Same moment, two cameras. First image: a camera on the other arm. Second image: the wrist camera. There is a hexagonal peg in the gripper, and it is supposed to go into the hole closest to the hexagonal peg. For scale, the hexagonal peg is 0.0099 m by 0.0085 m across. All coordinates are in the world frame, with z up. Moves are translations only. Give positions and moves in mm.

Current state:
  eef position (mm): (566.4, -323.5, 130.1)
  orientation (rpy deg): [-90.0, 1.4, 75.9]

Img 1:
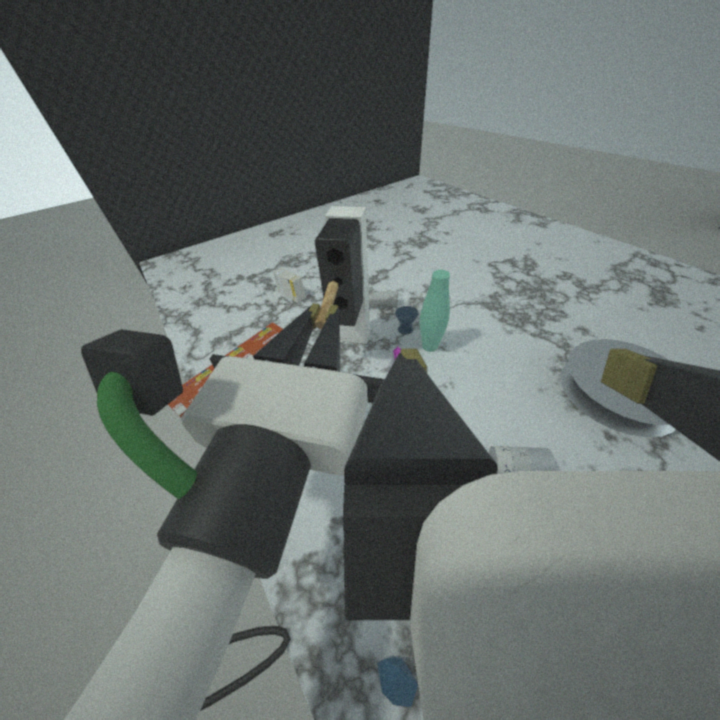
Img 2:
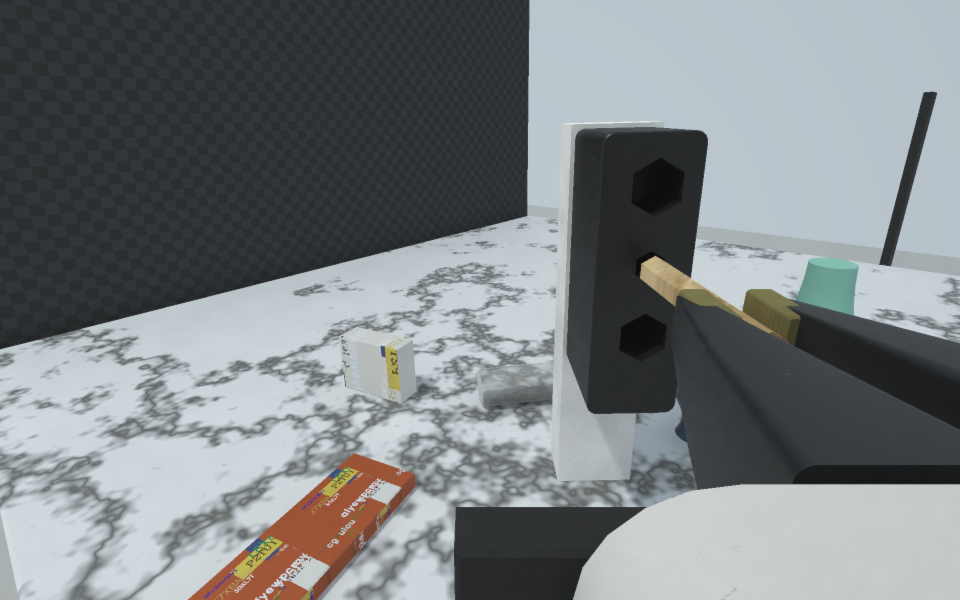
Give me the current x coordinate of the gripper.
566.4
